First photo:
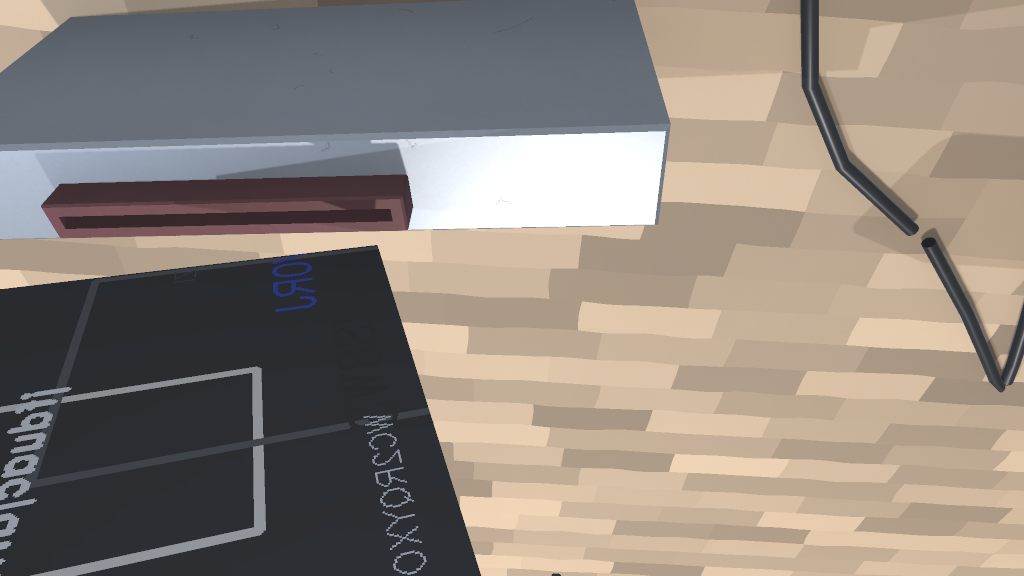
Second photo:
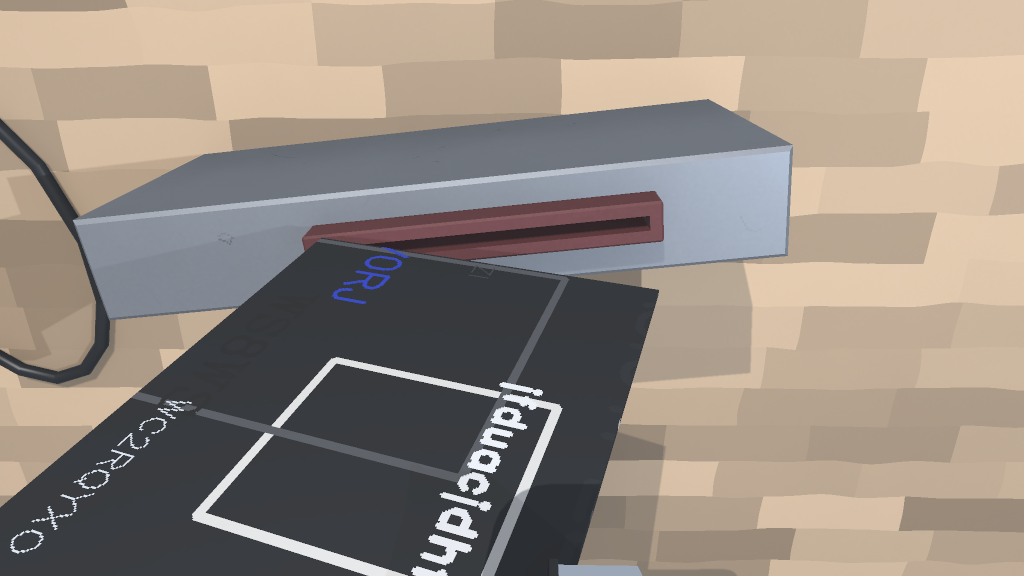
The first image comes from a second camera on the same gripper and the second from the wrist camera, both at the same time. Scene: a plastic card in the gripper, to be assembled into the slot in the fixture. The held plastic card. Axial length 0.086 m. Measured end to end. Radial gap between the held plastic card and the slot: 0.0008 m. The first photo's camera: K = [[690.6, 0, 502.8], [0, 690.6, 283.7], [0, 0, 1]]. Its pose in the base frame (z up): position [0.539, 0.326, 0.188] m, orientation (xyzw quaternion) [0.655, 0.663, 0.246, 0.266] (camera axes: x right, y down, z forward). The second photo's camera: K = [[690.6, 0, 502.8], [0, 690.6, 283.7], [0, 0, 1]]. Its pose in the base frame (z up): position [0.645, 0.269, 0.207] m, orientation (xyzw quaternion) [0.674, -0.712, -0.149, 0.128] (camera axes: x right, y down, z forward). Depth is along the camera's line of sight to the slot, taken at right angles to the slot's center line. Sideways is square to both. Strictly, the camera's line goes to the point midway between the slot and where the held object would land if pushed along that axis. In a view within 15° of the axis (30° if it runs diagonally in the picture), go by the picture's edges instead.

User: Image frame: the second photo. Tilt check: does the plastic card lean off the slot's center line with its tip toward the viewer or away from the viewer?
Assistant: toward
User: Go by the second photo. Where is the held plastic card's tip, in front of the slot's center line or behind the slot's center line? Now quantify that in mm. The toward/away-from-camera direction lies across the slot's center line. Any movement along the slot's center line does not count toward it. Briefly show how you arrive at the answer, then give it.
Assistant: The second photo: tip at x=477, y=263, slot at x=481, y=239
The first photo: tip at x=199, y=267, slot at x=224, y=219
Let g be the gap along the axis, d the offset away from the second photo's camera, and s the offset to the right in the second photo
s ≈ -0.1 mm
In the second photo it looks 3.6 mm out along the axis: 0.33 g + 0.94 d = 3.6
In the first photo it looks 8.3 mm out along the axis: 0.69 g - 0.67 d + 0.29 s = 8.3
Solving: g = 11.8 mm, d = -0.3 mm
Answer: in front, 0.3 mm
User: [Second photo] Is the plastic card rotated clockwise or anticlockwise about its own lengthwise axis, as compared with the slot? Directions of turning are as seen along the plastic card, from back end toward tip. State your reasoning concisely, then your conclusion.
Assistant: Across its tip, its midline runs from x=330, y=240 to x=648, y=290
Matched to the slot, that would run from x=333, y=255 to x=649, y=272
So it's rolled about 6° clockwise
Answer: clockwise
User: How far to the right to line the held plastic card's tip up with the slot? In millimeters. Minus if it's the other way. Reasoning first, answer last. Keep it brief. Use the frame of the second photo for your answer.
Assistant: Tip at x=477, y=263, slot at x=481, y=239
Gap along the axis ≈ 11.8 mm
Pushed straight in, it lands at x=481, y=238
Its miss has a component of 0.4 px to the left
Scale that way ≈ 6.02 px/mm
Offset = 0.4 / 6.02 = 0.1 mm
Answer: 0.1
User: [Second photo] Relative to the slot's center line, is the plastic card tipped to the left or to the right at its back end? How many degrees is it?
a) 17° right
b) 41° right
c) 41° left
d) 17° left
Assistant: d
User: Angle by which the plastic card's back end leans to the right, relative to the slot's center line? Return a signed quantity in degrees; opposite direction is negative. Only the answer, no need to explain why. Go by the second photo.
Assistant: -17
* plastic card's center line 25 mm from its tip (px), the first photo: x=188, y=370
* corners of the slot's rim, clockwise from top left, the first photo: x=58, y=216, x=390, y=208, x=392, y=221, x=65, y=229
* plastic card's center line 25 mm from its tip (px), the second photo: x=402, y=363
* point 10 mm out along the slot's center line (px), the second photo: x=478, y=261
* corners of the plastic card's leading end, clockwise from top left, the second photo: x=329, y=238, x=649, y=287, x=648, y=292, x=330, y=243
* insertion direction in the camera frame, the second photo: [0.02, -0.38, 0.92]
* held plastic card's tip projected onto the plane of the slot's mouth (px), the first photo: x=225, y=220
